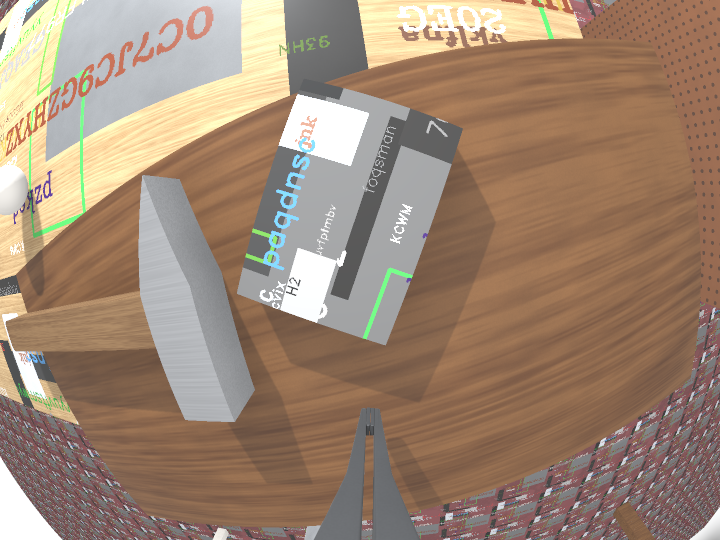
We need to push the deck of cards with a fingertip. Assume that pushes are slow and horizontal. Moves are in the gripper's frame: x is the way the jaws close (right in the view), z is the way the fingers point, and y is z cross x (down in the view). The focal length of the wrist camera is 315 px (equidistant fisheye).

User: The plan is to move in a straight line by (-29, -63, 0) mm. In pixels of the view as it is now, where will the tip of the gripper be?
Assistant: (308, 292)

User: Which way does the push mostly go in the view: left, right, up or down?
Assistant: up

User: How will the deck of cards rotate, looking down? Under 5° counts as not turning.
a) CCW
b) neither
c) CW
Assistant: c

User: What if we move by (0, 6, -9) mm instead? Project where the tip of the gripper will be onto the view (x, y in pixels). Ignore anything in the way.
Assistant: (369, 431)
